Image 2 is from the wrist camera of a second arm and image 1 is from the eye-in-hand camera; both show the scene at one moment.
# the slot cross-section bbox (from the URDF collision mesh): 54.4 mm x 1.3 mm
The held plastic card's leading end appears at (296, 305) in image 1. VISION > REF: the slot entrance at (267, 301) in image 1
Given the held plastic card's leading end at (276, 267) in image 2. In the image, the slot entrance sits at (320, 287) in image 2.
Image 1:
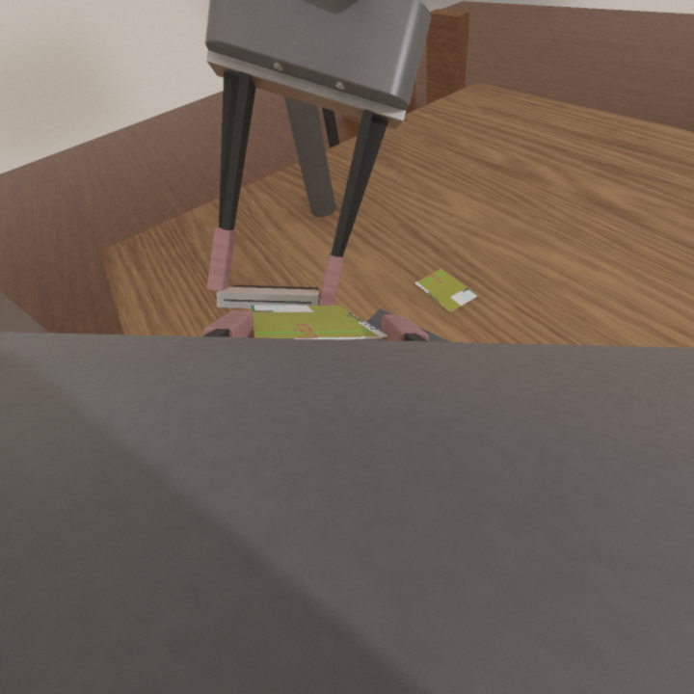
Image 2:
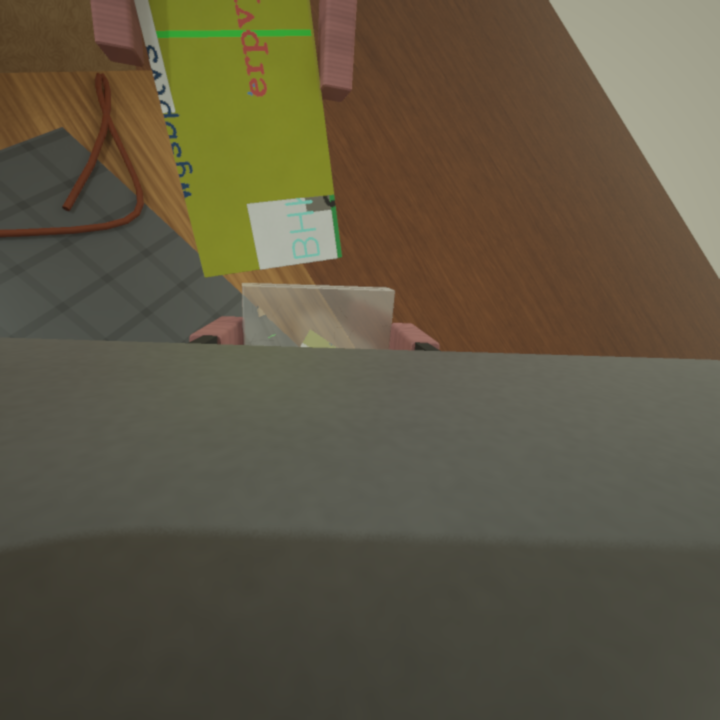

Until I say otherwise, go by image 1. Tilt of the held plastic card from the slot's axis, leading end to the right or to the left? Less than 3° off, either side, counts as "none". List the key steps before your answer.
Leading end at (296, 305)
50 mm back along its center line: (309, 321)
If it were straight, that would be at (289, 320)
The difference has a component of 19.8 px to the right
At about 2.08 px/mm, that's 19.8 / 2.08 = 9.5 mm
Its rear end leans asin(9.5 / 50) = 11° that way, so its leading end points to the left
So: Left

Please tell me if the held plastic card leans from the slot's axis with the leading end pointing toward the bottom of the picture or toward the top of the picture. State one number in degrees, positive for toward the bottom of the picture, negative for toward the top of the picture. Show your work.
Leading end at (296, 305)
50 mm back along its center line: (309, 321)
If it were straight, that would be at (289, 320)
The difference has a component of 1.6 px toward the bottom of the picture
At about 2.04 px/mm, that's 1.6 / 2.04 = 0.8 mm
Its rear end leans asin(0.8 / 50) = 1° that way, so its leading end points toward the top of the picture
So: -1

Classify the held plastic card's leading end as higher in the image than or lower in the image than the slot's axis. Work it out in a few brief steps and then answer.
Leading end at (296, 305), slot at (267, 301)
Gap along the axis ≈ 7.1 mm
Pushed straight in, it lands at (297, 304)
Its miss has a component of 3.2 px toward the bottom of the picture
Scale that way ≈ 1.59 px/mm
Offset = 3.2 / 1.59 = 2.0 mm
So: Lower

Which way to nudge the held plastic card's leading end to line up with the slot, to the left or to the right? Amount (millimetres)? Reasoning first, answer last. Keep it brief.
Leading end at (296, 305), slot at (267, 301)
Gap along the axis ≈ 7.1 mm
Pushed straight in, it lands at (297, 304)
Its miss has a component of 29.0 px to the right
Scale that way ≈ 1.61 px/mm
Offset = 29.0 / 1.61 = 18.0 mm
So: Left, 18.0 mm
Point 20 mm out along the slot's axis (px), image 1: (263, 306)
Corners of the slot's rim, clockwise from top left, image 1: (225, 299), (310, 301), (310, 303), (225, 301)
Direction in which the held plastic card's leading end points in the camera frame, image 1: [-0.26, -0.26, 0.93]
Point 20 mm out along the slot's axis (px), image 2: (323, 236)
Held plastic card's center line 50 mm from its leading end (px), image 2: (248, 122)
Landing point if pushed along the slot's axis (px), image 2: (276, 285)
